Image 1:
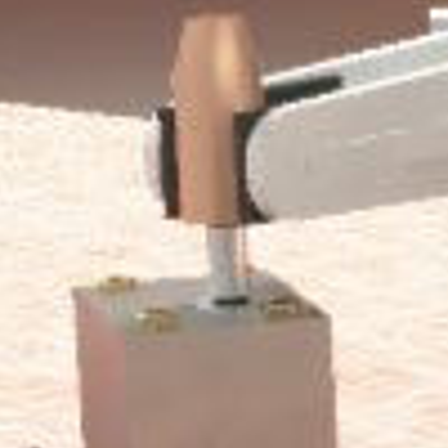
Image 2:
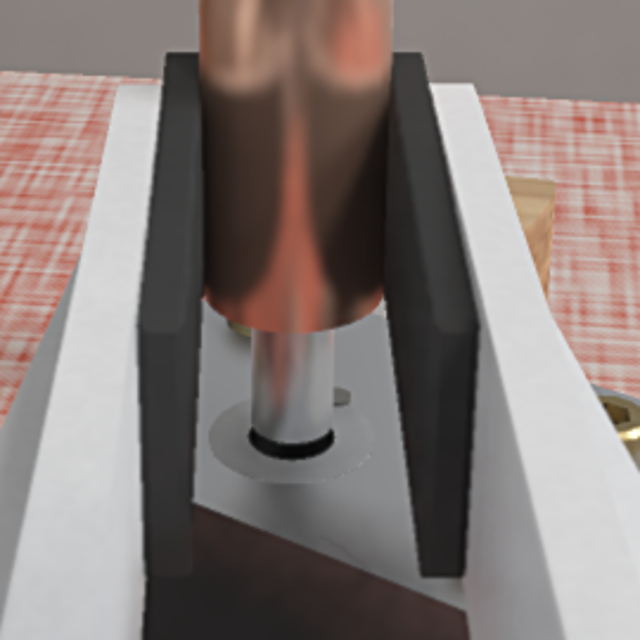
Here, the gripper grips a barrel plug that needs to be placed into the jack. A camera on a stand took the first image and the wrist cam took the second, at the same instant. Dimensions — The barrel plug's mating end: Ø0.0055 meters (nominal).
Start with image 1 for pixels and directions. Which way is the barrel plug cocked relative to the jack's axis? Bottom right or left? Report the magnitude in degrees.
0°

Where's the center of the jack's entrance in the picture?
[231, 302]

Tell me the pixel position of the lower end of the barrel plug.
[230, 300]

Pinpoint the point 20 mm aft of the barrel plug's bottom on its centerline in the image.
[222, 152]

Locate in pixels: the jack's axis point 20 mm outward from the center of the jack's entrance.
[223, 154]

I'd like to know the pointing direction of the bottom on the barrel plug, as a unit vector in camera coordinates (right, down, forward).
[0.05, 0.97, 0.23]

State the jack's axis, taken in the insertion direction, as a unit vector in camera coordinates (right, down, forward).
[0.05, 0.97, 0.23]

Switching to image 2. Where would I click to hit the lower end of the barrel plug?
[291, 431]

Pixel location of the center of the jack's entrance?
[291, 437]

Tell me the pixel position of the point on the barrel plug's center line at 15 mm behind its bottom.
[293, 233]

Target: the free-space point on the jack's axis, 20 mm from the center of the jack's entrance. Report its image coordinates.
[294, 168]

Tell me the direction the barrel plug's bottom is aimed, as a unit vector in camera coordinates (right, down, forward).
[0.00, 0.90, 0.44]

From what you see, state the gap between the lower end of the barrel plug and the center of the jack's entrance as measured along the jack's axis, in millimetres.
0.4 mm

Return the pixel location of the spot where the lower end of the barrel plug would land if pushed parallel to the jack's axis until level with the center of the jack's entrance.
[291, 435]

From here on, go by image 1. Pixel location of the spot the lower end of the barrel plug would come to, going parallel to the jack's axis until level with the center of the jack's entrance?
[230, 302]
